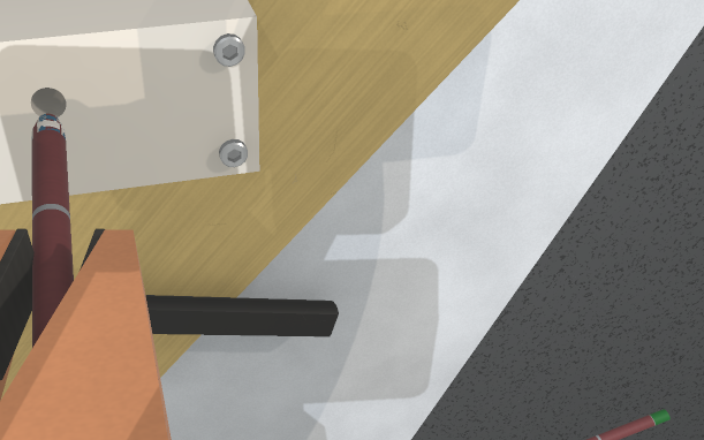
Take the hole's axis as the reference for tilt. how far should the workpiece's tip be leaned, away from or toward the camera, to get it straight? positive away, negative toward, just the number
+7°
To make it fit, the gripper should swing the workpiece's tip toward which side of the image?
Right
